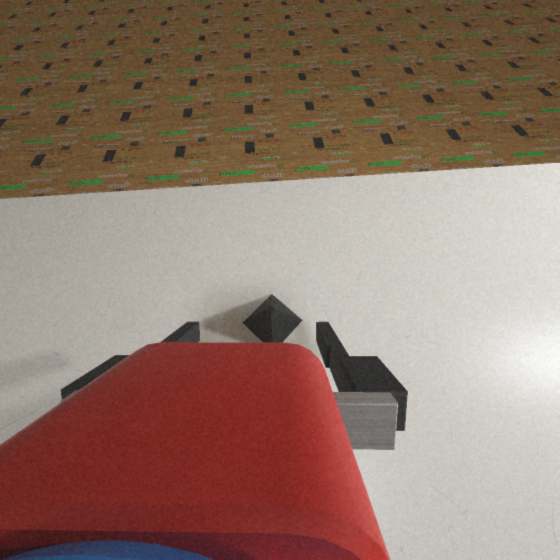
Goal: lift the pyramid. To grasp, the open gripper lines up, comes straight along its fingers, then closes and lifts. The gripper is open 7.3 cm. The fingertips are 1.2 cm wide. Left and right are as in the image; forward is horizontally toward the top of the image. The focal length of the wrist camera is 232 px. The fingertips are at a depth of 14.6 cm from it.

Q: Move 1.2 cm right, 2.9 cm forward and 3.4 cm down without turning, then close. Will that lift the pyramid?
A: No.

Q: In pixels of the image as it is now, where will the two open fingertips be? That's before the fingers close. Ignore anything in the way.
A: (233, 307) and (322, 307)
